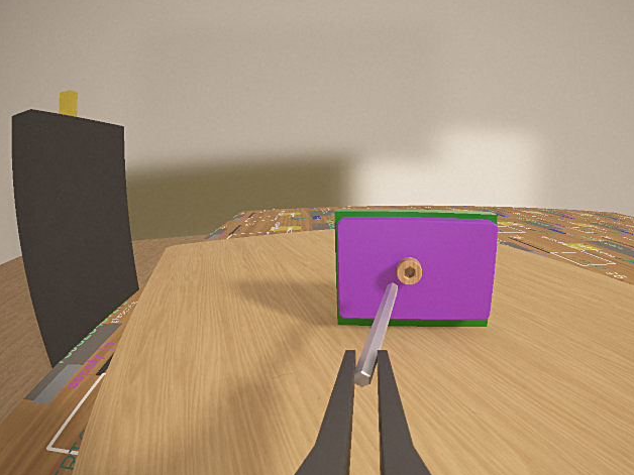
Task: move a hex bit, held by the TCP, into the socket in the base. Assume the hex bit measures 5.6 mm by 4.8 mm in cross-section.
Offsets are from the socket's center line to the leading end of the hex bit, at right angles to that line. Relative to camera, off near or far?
Far
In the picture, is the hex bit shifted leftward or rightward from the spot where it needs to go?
It's shifted leftward.
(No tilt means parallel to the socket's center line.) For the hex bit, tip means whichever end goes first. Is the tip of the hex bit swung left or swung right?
It's swung right.
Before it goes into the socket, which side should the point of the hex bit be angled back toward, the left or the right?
It should be angled back toward the left.
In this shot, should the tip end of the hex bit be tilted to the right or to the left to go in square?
It should be tilted to the left.
